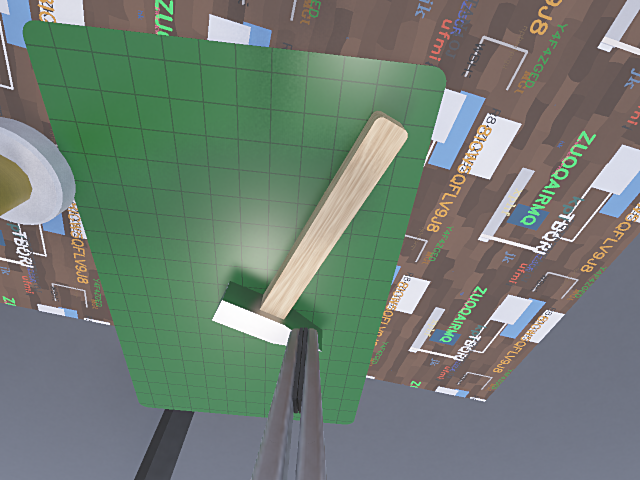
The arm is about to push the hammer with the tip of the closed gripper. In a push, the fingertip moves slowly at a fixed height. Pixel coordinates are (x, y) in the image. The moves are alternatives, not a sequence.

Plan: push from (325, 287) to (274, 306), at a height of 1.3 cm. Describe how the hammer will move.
It slides, and turns counterclockwise by about 15° (seen from above).

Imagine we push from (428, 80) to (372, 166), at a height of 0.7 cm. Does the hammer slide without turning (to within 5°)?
Yes.

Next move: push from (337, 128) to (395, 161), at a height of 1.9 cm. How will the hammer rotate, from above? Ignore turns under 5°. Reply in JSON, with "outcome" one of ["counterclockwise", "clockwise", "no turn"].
{"outcome": "clockwise"}

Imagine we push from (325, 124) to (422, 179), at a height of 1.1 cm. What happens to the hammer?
It slides, and turns clockwise by about 20° (seen from above).

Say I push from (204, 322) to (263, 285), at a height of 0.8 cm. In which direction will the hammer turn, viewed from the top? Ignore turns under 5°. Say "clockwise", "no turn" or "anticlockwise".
clockwise

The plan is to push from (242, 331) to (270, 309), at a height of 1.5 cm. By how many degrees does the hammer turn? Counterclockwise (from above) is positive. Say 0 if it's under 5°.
0

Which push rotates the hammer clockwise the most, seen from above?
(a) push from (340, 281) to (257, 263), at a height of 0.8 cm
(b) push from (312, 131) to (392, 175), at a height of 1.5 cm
(b)

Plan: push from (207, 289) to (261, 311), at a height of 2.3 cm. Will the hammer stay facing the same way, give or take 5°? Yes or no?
Yes

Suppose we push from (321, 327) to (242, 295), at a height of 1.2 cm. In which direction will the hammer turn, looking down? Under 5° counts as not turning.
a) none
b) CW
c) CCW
c

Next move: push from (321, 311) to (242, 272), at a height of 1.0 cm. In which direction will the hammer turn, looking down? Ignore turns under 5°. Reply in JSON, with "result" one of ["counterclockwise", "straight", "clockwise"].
{"result": "counterclockwise"}
